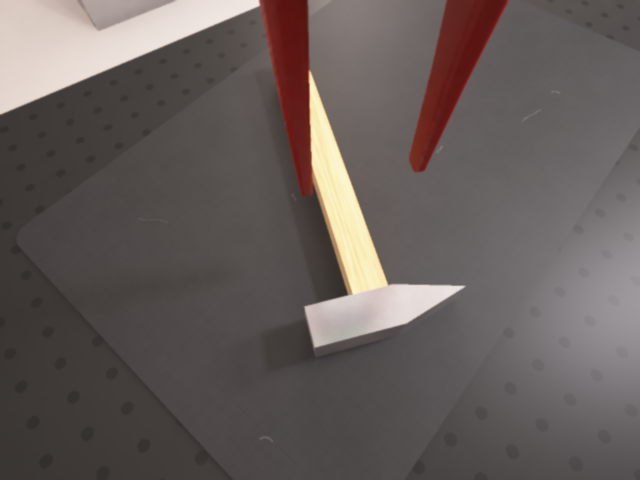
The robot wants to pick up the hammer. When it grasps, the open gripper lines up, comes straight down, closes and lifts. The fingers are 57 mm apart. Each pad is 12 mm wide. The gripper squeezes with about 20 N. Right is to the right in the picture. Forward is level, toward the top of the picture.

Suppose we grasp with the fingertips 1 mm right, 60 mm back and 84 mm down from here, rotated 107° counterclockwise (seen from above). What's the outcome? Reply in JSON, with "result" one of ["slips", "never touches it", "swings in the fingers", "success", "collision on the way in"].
{"result": "success"}
